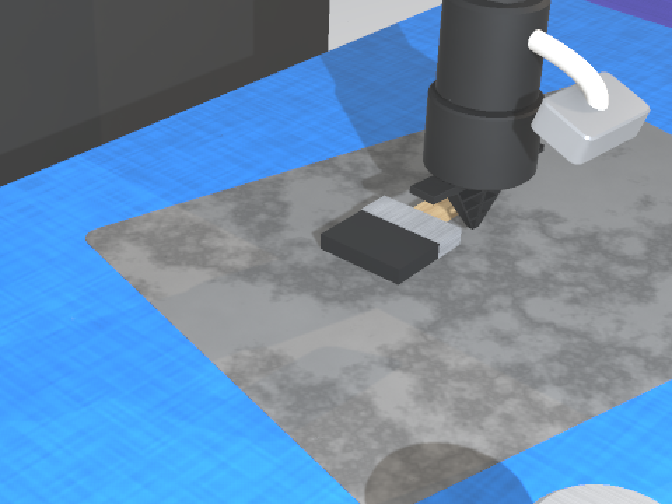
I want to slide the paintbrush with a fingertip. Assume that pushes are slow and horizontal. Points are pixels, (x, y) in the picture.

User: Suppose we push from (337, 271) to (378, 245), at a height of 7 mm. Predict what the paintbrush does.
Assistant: It slides along with almost no turn.

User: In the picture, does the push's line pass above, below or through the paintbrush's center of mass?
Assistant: Through it

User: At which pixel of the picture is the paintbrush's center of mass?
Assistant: (417, 222)

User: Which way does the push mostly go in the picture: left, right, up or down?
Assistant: right
